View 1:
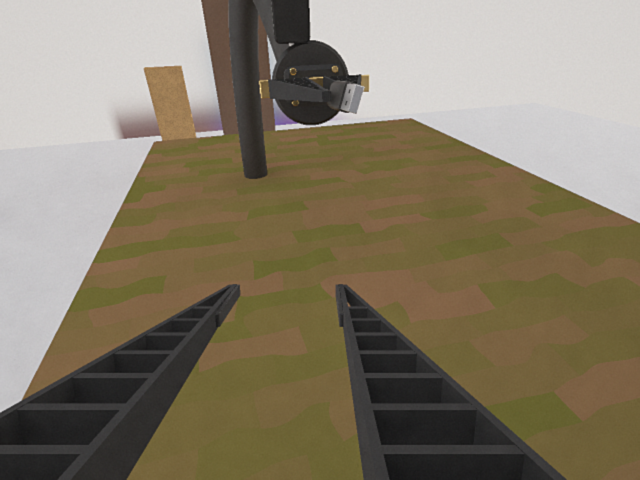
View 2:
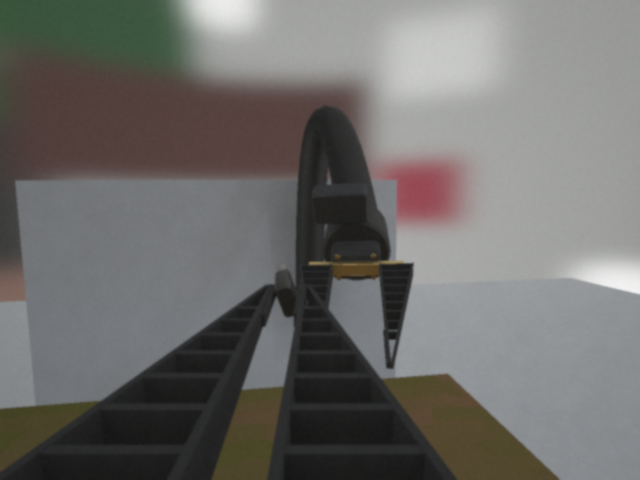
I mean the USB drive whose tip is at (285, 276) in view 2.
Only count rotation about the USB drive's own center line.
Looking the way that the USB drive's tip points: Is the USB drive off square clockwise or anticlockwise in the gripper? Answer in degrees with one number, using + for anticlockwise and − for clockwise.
18.6

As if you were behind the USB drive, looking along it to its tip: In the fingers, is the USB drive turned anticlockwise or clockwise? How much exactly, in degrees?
Anticlockwise, 18.6°

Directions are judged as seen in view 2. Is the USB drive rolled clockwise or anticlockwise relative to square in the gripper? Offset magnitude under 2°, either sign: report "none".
Anticlockwise

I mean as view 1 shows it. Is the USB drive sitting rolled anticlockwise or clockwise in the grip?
Clockwise
